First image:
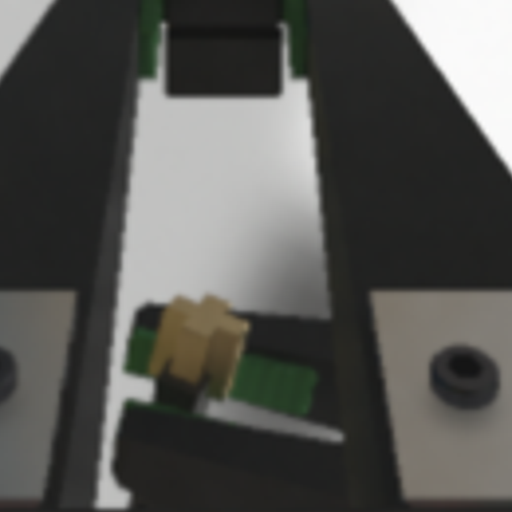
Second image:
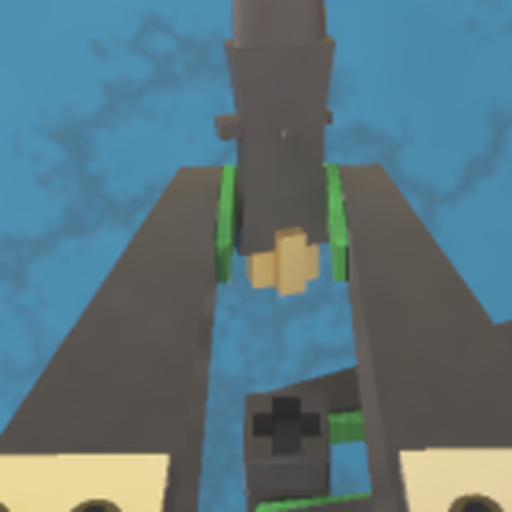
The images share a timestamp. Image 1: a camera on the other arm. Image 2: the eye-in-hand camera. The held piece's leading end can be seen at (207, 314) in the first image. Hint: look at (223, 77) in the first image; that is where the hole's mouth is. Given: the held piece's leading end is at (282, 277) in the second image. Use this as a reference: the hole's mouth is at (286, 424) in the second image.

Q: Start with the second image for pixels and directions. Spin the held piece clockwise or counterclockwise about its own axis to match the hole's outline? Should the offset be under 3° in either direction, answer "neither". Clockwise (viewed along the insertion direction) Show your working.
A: Across its tip, its midline runs from (251, 282) to (313, 272)
Matched to the hole, that would run from (250, 278) to (315, 277)
So it's rolled about 17° counterclockwise
Answer: clockwise
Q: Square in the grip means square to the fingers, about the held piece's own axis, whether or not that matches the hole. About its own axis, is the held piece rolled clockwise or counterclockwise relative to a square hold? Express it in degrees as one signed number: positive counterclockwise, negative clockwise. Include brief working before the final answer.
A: Across its tip, its midline runs from (251, 282) to (313, 272)
Square in the fingers, that would run from (250, 278) to (315, 277)
So it's rolled about 17° counterclockwise
Answer: 17
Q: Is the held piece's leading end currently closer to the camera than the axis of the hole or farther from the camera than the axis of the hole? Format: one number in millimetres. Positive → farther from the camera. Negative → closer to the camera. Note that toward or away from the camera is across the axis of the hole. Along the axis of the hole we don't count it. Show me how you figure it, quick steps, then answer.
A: The second image: tip at (282, 277), hole at (286, 424)
The first image: tip at (207, 314), hole at (223, 77)
Let g be the gap along the axis, d the offset away from the second image's camera, and s the offset to the right in the second image
s ≈ 0.1 mm
In the second image it looks 19.7 mm out along the axis: 0.61 g + 0.79 d = 19.7
In the first image it looks 27.7 mm out along the axis: 0.93 g + 0.36 s = 27.7
Solving: g = 29.7 mm, d = 2.0 mm
Answer: 2.0
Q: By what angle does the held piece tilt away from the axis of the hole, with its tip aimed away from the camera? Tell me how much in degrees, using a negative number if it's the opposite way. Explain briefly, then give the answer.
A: If it were straight, the held piece would be seen about 45° from end-on
It's seen about 60° from end-on
Its back end leans 60 - 45 = 15° farther from the camera, so its tip points closer to the camera
Answer: -15
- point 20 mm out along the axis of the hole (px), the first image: (223, 238)
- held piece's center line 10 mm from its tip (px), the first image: (187, 388)
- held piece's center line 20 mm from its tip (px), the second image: (280, 146)
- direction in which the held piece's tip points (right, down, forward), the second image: [0.01, 0.94, 0.33]
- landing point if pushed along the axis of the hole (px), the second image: (286, 414)
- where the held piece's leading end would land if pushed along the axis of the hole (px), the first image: (207, 77)
